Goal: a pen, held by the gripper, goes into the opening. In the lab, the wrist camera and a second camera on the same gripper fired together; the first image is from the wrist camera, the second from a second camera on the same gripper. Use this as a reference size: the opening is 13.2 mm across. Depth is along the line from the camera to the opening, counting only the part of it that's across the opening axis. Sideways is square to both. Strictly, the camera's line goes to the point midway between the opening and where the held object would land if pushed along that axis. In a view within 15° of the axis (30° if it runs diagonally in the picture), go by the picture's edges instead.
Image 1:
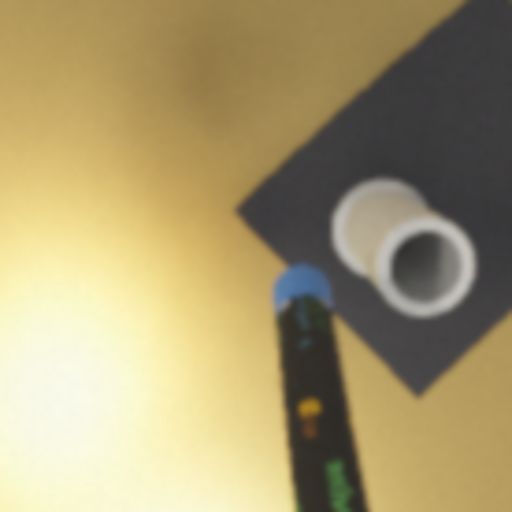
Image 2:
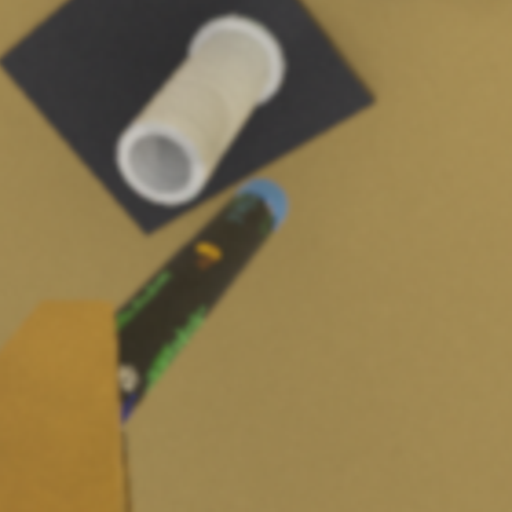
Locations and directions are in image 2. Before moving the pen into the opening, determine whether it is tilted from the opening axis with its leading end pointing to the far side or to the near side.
Far side
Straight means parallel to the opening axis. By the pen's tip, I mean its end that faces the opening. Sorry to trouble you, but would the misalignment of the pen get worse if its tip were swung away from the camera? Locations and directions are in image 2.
Yes
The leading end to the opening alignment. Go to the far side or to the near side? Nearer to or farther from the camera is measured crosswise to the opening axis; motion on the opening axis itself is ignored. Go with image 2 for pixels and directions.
Far side
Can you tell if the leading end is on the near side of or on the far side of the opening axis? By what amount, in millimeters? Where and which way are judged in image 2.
11.1 mm to the near side
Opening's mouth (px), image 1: [426, 267]
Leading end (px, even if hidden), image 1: [300, 287]
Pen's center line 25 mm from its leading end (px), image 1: [311, 371]
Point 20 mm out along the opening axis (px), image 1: [452, 290]
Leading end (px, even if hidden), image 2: [263, 202]
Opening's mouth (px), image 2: [159, 164]
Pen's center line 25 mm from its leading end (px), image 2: [225, 245]
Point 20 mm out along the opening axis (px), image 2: [117, 222]
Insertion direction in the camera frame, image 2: [0.29, -0.54, 0.79]
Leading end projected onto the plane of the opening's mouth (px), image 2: [274, 181]
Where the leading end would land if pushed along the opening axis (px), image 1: [296, 279]
